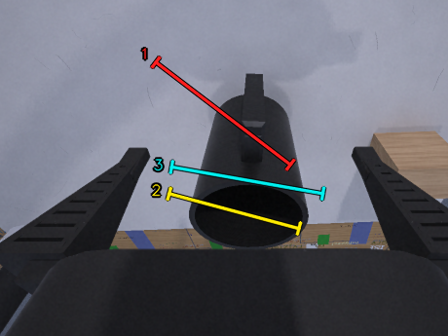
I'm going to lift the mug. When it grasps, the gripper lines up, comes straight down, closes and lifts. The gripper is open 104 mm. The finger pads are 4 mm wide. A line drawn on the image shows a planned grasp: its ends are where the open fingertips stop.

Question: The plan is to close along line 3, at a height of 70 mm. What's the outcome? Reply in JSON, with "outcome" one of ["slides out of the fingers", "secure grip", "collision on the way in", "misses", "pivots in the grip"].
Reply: {"outcome": "secure grip"}
